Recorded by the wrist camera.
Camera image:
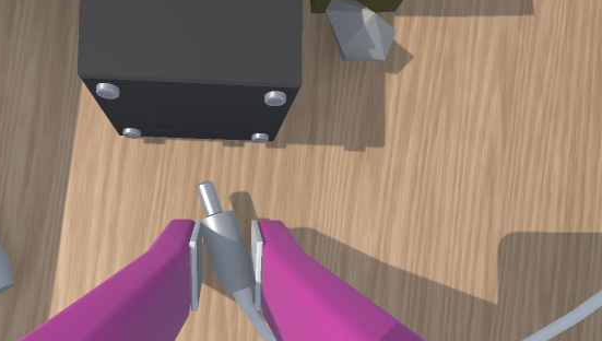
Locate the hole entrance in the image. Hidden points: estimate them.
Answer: (165, 126)
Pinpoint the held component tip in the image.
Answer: (203, 183)
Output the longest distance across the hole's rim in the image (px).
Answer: 21 px
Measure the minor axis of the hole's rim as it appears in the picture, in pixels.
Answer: 7 px
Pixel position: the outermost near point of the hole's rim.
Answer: (164, 122)
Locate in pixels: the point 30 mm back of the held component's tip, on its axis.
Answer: (235, 274)
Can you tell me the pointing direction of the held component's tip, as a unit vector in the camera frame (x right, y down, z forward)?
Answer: [-0.33, -0.94, 0.00]
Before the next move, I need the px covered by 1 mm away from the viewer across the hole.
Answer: 1.2
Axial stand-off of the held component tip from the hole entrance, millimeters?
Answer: 17.4 mm
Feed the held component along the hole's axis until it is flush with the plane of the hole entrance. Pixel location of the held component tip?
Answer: (204, 127)
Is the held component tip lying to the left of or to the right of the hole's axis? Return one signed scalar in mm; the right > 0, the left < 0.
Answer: 12.1
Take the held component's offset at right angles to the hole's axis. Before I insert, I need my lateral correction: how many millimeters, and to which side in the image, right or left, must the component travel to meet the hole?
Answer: 12.1 mm, left
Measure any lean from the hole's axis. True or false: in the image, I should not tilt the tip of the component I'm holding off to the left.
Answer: True
